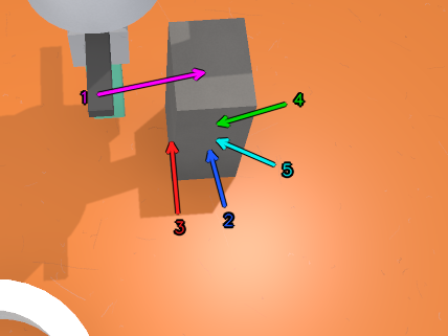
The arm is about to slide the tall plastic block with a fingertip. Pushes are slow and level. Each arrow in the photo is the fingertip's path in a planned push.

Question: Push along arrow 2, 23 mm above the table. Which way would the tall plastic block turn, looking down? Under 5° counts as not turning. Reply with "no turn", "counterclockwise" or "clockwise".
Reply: no turn

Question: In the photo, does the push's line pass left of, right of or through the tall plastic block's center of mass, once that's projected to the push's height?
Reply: Through it

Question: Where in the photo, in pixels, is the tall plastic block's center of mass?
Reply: (204, 106)

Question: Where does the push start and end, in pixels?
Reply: From (224, 205) to (210, 151)
